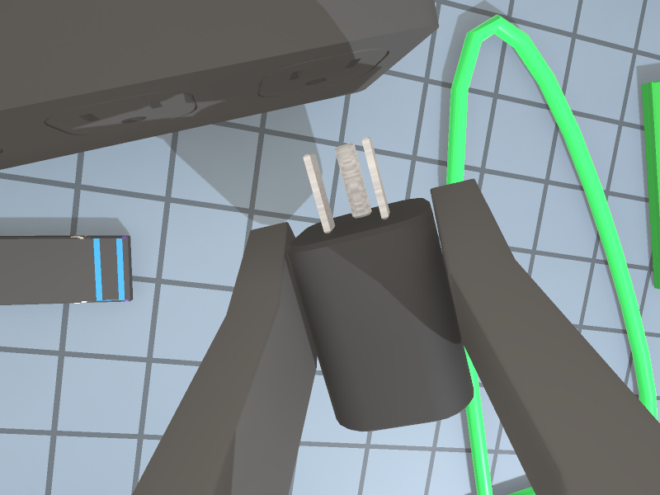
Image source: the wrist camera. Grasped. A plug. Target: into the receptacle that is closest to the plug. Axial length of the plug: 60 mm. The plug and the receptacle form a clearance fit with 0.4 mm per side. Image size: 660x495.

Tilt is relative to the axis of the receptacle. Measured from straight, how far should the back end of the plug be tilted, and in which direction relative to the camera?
2°, toward the camera

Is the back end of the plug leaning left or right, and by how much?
Right, 2°

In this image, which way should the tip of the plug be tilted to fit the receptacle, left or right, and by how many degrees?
Right, 2 degrees

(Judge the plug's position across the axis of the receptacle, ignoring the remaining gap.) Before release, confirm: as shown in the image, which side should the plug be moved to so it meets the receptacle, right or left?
Left

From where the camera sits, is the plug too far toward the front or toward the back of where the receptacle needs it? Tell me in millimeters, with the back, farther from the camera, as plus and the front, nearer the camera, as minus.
-4.1 mm

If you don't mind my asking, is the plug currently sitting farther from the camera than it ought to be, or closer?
closer
